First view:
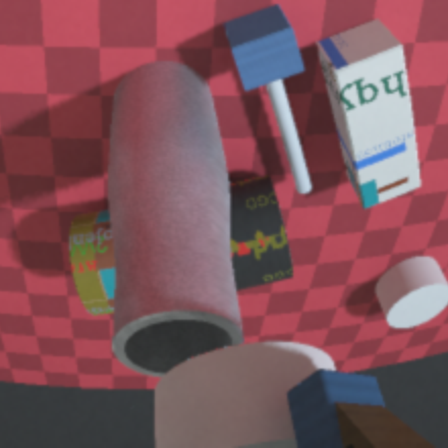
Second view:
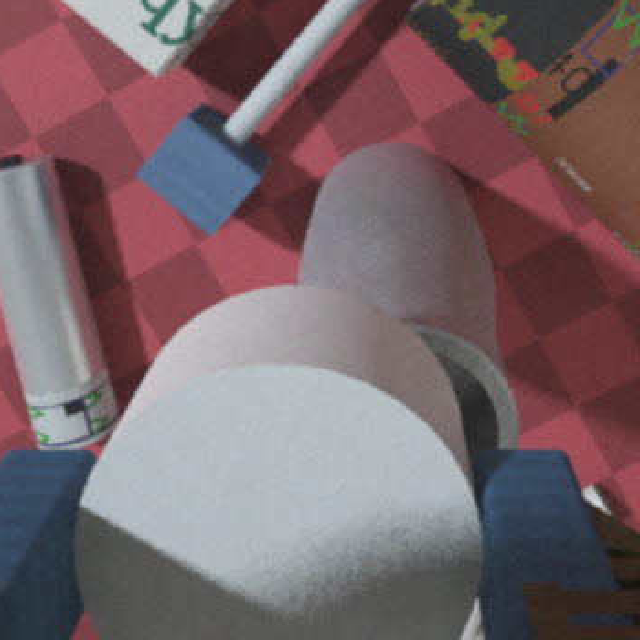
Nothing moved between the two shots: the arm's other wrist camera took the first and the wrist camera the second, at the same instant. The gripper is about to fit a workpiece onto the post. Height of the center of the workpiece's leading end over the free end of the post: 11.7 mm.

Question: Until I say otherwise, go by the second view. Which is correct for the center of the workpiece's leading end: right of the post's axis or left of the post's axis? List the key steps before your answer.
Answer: Leading end at (298, 442), post at (403, 437)
Gap along the axis ≈ 11.7 mm
Pushed straight on, it lands at (308, 382)
Its miss has a component of 98.4 px left
Scale that way ≈ 10.39 px/mm
Offset = 98.4 / 10.39 = 9.5 mm
Answer: Left

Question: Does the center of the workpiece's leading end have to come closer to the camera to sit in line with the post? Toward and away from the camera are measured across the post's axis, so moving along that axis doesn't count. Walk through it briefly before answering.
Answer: The second view: leading end at (298, 442), post at (403, 437)
The first view: leading end at (245, 387), post at (178, 348)
Let g be the gap along the axis, d the offset away from the second view's camera, and s the offset to the right in the second view
s ≈ -9.5 mm
In the second view it looks 0.0 mm out along the axis: 0.46 g + 0.88 d + 0.09 s = 0.0
In the first view it looks 7.4 mm out along the axis: 0.84 g - 0.32 d + 0.43 s = 7.4
Solving: g = 11.7 mm, d = -5.1 mm
Answer: No

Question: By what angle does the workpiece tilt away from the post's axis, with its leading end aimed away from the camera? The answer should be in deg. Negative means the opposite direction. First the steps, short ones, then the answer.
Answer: If it were straight, the workpiece would be seen about 28° from end-on
It's seen about 28° from end-on
Its back end leans 28 - 28 = 0°
Answer: 0
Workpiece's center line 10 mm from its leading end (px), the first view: (253, 441)
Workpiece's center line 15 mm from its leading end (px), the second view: (279, 549)
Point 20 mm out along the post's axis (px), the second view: (410, 564)
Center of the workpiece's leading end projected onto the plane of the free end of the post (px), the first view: (236, 329)

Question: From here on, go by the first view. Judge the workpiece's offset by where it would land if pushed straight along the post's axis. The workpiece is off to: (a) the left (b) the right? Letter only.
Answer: b

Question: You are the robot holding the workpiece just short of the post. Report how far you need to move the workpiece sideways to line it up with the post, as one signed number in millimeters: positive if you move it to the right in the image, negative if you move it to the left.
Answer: -10.0 mm
